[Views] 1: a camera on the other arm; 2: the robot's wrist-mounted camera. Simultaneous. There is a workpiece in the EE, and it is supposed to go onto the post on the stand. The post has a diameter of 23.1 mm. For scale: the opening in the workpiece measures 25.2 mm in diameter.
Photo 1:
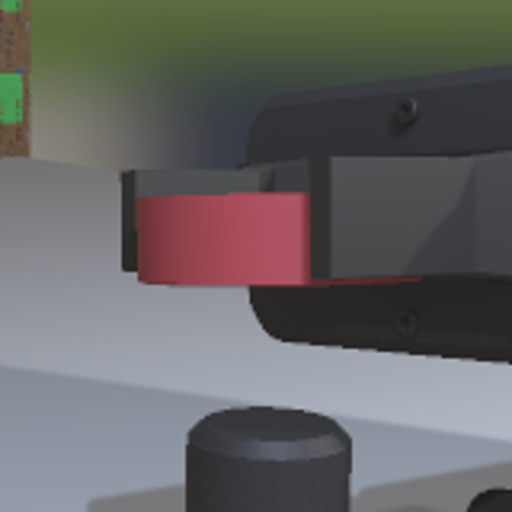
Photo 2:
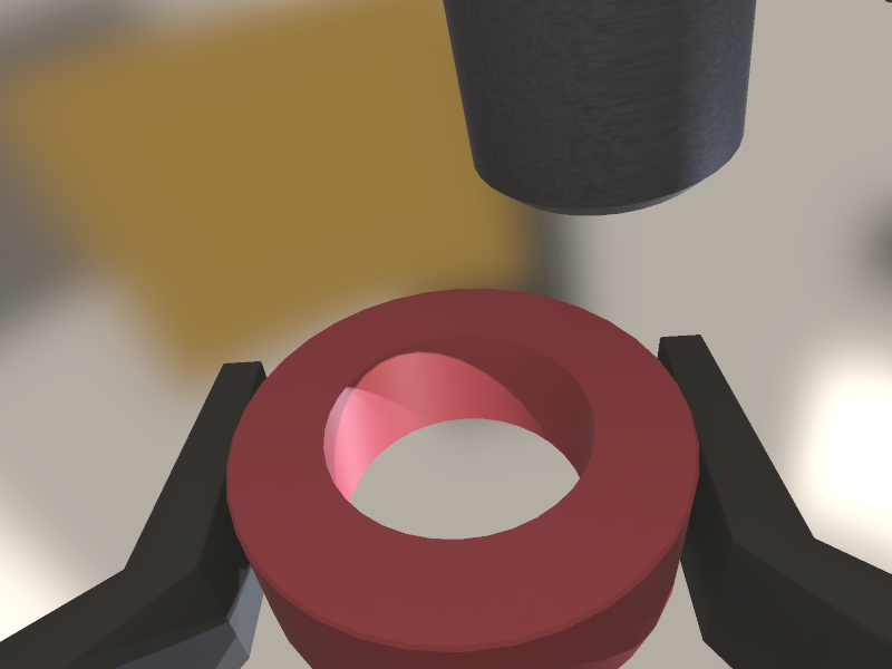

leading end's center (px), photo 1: (278, 280)
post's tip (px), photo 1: (269, 423)
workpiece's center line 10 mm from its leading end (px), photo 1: (278, 214)
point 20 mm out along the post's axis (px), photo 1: (273, 281)
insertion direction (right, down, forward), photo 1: [-0.01, 0.98, 0.18]
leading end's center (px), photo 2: (457, 422)
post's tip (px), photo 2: (602, 155)
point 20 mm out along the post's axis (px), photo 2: (611, 320)
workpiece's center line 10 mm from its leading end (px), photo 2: (465, 489)
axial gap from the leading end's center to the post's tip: 16.9 mm
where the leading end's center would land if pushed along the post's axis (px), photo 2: (418, 282)
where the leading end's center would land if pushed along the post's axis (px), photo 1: (275, 387)
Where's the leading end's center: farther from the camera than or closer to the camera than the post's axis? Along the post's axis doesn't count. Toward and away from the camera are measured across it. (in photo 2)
closer
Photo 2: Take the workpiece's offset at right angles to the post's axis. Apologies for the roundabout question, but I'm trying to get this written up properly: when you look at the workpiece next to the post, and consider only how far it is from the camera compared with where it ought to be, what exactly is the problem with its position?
It's too close to the camera
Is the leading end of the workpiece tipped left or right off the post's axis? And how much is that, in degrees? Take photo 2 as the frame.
right, 6°
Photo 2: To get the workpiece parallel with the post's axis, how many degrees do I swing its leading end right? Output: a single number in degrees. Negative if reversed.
-6
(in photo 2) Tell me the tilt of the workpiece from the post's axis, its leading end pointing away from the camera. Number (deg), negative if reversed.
2
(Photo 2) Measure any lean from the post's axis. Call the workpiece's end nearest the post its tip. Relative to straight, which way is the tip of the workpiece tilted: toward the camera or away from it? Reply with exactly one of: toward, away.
away
